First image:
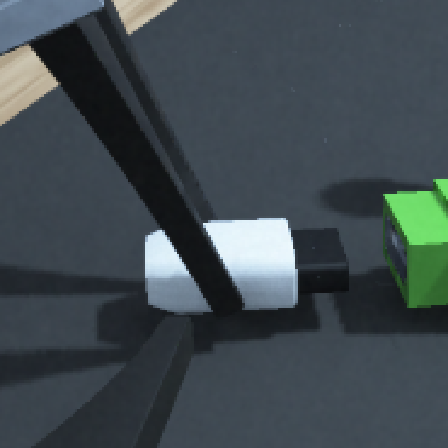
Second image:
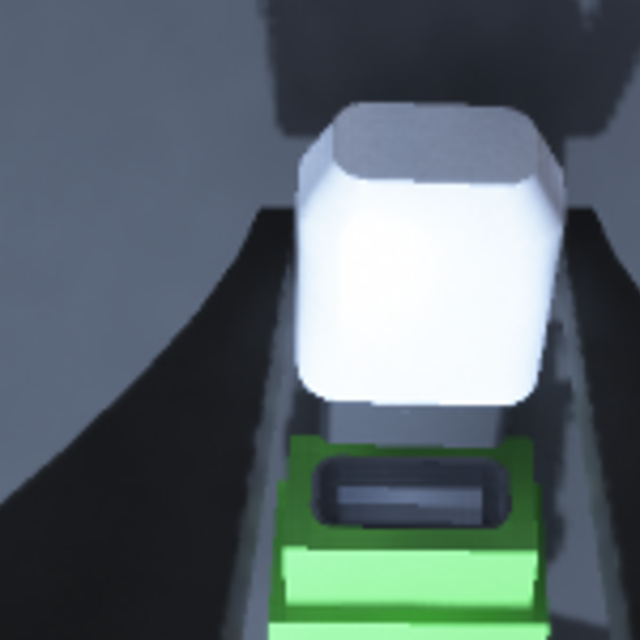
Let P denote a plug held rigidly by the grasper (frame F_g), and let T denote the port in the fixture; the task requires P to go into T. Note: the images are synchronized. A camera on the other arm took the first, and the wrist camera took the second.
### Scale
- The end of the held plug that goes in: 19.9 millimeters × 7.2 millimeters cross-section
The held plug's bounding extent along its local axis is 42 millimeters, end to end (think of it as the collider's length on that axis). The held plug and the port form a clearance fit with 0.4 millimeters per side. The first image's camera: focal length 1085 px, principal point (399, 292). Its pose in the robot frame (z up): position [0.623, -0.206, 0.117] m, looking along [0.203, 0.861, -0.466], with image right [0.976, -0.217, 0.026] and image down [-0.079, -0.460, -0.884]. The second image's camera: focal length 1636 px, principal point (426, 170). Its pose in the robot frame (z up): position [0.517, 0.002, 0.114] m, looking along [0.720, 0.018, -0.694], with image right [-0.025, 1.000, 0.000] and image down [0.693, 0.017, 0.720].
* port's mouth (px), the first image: (395, 248)
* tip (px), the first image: (342, 258)
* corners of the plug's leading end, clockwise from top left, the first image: (336, 225), (349, 264), (349, 294), (336, 253)
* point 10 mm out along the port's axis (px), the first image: (350, 252)
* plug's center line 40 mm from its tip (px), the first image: (155, 269)
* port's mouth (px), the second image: (411, 492)
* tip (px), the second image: (412, 418)
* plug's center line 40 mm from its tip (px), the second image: (434, 155)
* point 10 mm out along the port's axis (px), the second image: (412, 440)
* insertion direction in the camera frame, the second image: [-0.02, 0.69, 0.72]
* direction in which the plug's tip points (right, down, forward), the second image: [-0.06, 0.69, 0.72]
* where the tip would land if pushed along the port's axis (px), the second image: (410, 481)
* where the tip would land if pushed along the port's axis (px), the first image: (395, 254)
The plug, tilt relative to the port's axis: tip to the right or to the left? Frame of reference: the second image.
left
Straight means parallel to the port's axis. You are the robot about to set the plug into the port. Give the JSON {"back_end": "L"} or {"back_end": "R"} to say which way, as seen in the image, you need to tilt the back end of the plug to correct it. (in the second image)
{"back_end": "L"}
